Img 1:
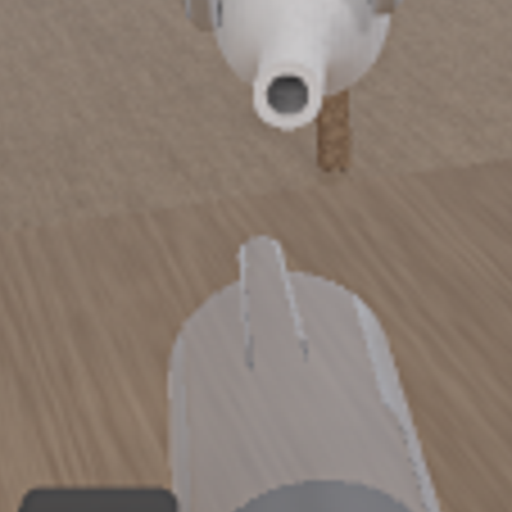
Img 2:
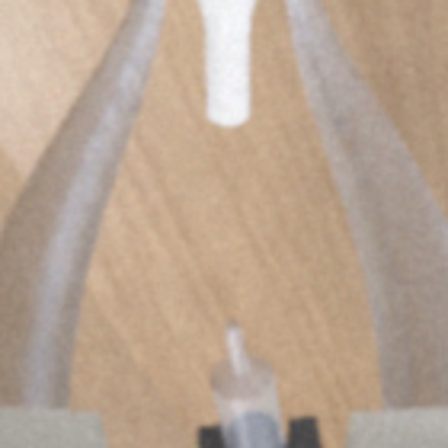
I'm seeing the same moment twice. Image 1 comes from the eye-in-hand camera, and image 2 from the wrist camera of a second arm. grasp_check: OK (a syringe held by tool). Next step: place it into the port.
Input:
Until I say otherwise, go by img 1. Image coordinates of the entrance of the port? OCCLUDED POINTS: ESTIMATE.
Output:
(287, 95)
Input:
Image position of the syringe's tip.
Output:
(260, 255)
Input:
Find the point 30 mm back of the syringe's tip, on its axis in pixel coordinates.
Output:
(293, 452)
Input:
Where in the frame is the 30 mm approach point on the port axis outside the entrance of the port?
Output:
(275, 174)
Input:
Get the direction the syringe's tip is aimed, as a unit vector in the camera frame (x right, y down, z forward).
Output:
[-0.12, -0.31, 0.94]
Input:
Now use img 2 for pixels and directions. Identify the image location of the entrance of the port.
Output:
(228, 113)
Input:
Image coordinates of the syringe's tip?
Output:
(231, 324)
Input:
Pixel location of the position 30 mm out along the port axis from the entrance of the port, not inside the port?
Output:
(229, 233)
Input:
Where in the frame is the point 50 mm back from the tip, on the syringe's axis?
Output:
(255, 443)
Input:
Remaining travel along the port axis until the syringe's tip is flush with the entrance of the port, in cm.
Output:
5.61 cm
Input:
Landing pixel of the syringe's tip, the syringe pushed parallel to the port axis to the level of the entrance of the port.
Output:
(229, 117)
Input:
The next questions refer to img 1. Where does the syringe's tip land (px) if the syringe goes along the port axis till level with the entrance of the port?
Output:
(288, 83)
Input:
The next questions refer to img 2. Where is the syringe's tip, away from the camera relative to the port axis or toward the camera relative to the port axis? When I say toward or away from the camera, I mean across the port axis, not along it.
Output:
toward
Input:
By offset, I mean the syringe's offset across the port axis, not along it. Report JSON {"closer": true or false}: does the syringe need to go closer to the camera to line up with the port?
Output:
{"closer": false}
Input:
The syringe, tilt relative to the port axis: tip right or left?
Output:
left
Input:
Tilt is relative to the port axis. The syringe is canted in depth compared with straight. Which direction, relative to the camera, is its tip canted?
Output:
Toward the camera
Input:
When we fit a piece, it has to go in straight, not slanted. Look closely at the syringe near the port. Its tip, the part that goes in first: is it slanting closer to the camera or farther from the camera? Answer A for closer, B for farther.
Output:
A
